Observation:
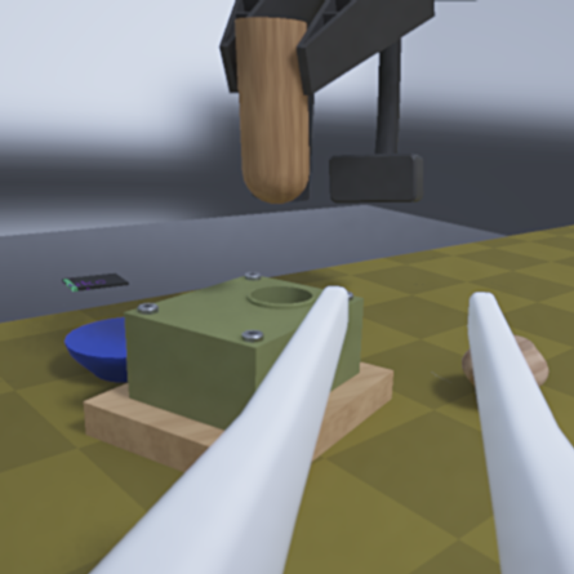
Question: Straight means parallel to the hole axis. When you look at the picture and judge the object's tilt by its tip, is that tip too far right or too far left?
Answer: The tip is too far right.
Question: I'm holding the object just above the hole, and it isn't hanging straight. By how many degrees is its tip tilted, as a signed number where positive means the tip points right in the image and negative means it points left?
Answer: 3°
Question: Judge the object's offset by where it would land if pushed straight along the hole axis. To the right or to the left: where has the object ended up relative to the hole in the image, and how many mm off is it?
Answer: To the left, 2.2 mm
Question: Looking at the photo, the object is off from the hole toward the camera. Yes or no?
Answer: Yes
